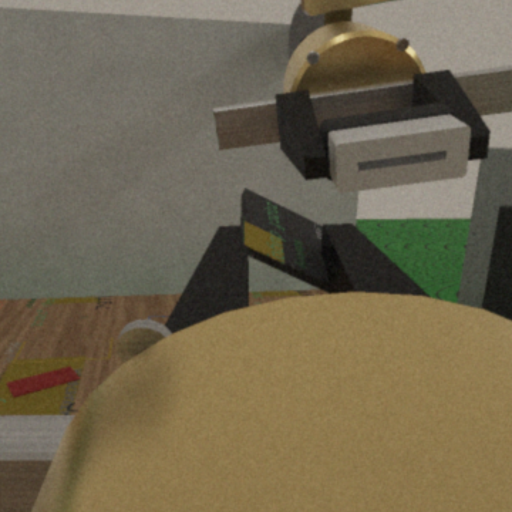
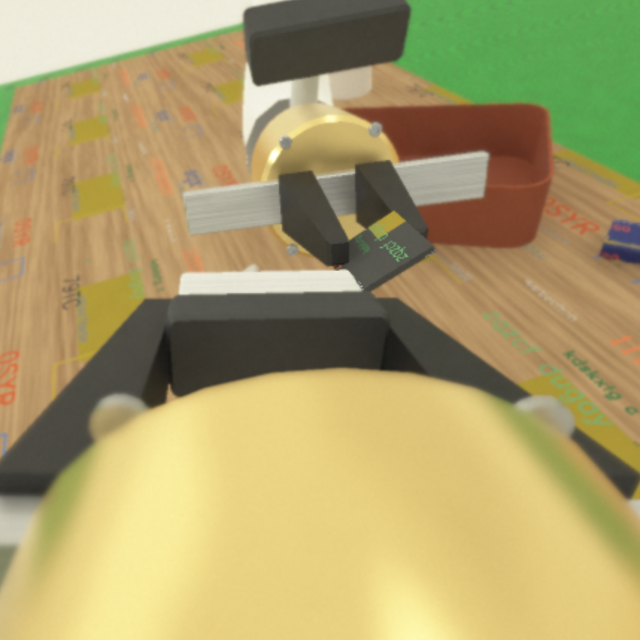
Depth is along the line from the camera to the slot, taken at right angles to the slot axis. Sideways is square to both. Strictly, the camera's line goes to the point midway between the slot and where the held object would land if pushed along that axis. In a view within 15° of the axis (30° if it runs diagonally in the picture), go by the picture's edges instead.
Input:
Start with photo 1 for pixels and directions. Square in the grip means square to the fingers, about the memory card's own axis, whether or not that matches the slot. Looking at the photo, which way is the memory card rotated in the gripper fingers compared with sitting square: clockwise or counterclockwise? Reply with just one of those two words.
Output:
clockwise
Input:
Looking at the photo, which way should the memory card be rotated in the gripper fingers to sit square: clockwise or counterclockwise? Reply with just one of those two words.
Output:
counterclockwise
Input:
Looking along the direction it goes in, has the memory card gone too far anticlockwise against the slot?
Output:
No
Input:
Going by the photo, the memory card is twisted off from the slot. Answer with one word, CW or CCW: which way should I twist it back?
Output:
CCW
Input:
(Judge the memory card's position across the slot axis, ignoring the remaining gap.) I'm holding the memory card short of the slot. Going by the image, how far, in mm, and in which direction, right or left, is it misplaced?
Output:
33.0 mm, left
